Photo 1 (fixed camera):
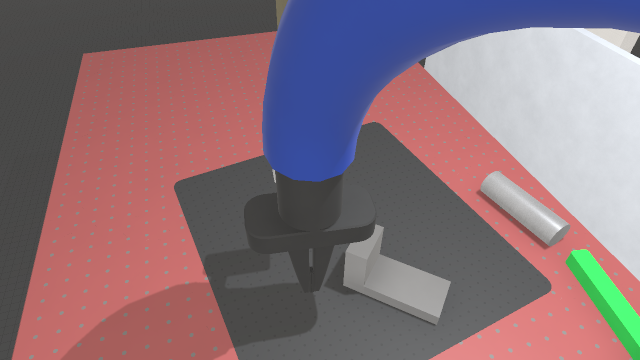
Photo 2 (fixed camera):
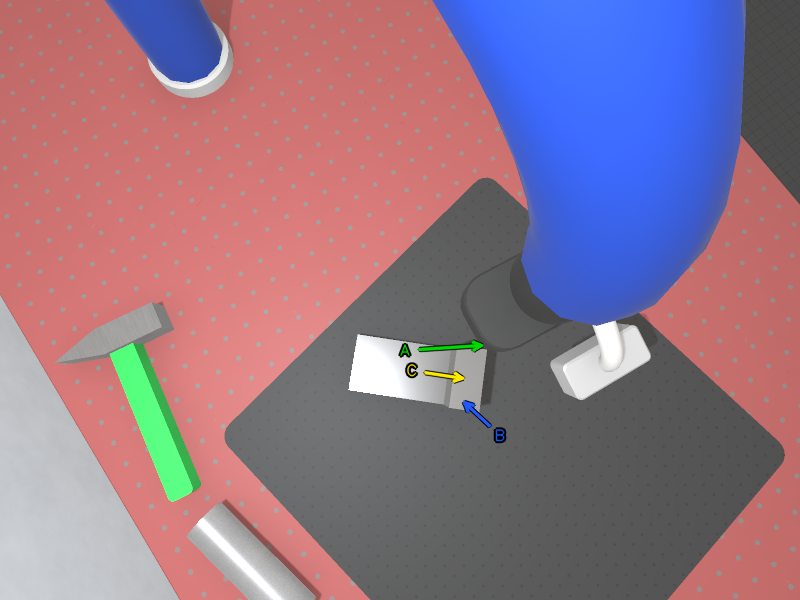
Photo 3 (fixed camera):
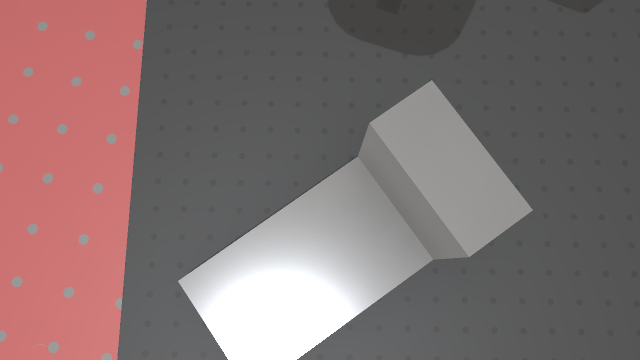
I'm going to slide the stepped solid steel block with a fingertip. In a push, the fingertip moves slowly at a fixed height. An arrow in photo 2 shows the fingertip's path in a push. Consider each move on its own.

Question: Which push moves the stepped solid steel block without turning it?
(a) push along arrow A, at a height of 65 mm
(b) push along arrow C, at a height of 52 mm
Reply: (b)
